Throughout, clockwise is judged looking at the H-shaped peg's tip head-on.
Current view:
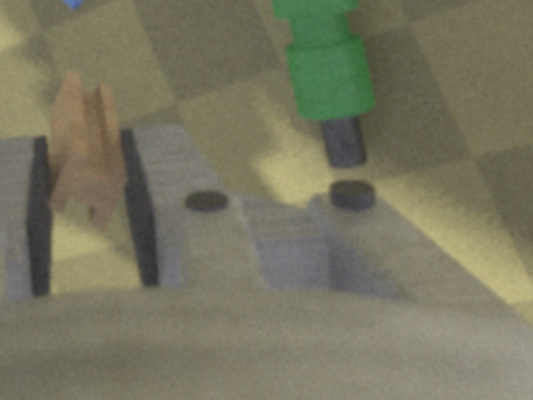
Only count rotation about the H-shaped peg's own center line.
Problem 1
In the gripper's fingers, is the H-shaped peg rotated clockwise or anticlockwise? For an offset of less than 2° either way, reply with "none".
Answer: anticlockwise
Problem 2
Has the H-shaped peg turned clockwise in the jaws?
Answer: no
